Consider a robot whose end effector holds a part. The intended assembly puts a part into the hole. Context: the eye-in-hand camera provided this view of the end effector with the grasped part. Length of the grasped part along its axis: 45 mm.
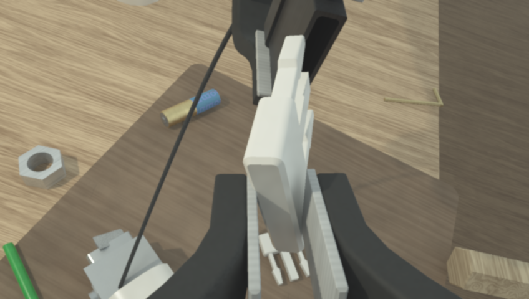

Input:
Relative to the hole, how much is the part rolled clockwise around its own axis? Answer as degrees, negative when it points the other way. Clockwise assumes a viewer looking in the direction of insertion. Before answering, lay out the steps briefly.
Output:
Across its leading end, its midline runs from x=292, y=80 to x=309, y=80
Matched to the hole, that would run from x=292, y=77 to x=308, y=83
So it's rolled about 27° counterclockwise
Answer: -27
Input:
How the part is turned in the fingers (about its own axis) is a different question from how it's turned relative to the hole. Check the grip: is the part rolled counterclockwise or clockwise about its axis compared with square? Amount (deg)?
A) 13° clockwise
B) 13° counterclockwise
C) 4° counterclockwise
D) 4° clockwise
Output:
B
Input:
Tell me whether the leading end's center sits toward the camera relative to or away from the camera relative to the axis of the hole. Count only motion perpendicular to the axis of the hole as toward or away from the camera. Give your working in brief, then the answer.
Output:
Leading end at x=300, y=80, hole at x=305, y=65
Gap along the axis ≈ 4.4 mm
Pushed straight in, it lands at x=299, y=69
Its miss has a component of 3.3 px away from the camera
Scale that way ≈ 2.42 px/mm
Offset = 3.3 / 2.42 = 1.4 mm
Answer: Away
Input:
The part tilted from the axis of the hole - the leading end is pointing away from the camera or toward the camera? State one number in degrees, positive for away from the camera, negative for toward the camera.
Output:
8
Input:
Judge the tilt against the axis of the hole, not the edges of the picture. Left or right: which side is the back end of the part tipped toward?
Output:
Left
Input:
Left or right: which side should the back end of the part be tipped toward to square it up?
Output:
Right
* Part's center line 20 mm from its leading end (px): x=292, y=130
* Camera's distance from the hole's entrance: 11.6 cm
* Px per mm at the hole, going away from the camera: 2.5
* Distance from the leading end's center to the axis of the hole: 2.2 mm
